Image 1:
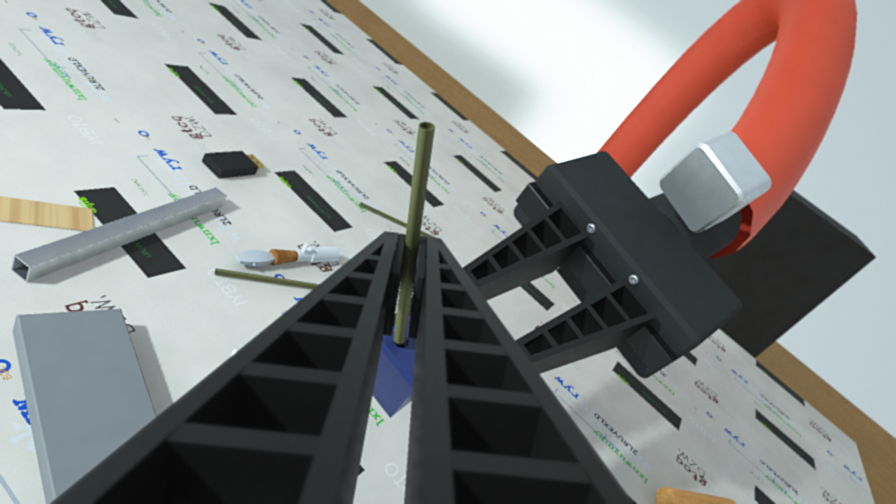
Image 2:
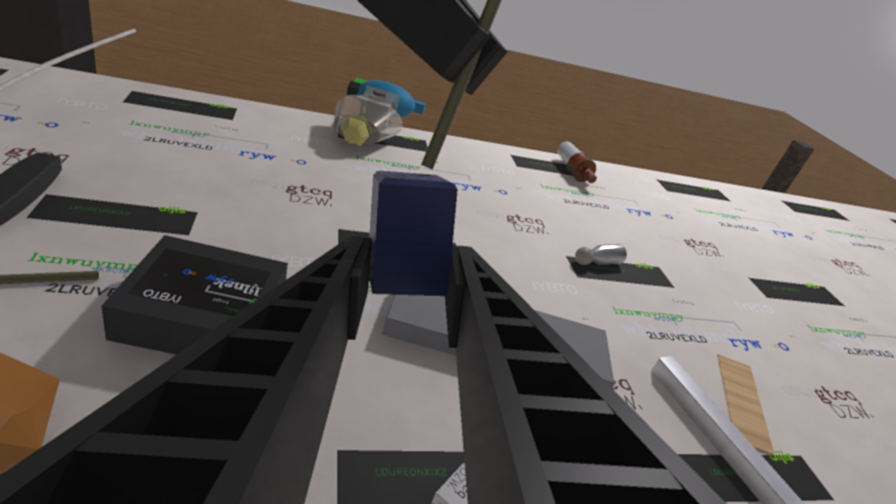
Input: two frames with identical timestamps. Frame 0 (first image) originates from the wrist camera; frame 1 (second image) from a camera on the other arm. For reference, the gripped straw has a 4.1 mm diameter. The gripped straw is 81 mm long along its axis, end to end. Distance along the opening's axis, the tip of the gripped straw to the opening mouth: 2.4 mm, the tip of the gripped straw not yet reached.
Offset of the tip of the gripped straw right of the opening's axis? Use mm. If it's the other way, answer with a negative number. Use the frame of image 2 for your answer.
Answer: 0.4
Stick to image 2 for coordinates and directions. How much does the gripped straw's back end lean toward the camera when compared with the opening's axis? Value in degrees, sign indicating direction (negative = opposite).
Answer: -1
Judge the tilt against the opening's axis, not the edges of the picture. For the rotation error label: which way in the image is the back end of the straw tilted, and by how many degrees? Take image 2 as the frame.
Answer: Right, 18°
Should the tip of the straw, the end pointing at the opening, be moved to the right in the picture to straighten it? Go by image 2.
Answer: Yes
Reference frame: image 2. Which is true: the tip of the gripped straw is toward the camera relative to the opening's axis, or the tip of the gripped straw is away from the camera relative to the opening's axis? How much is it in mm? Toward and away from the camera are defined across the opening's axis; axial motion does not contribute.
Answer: Away, 1.3 mm
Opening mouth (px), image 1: [401, 341]
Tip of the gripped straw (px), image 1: [399, 339]
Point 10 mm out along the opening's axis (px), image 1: [409, 328]
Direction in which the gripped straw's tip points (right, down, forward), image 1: [-0.14, 0.74, 0.66]
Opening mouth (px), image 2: [424, 175]
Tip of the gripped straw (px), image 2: [426, 167]
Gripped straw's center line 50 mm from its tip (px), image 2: [490, 9]
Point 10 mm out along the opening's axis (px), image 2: [427, 142]
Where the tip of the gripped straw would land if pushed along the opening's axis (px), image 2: [426, 174]
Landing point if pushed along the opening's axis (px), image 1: [397, 341]
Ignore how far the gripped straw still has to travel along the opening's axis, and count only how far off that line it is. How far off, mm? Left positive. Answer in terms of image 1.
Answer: 1.3 mm
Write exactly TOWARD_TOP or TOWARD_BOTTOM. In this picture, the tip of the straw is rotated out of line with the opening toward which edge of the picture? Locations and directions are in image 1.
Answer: TOWARD_BOTTOM
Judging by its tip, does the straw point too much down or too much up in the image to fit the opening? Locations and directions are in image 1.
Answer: down
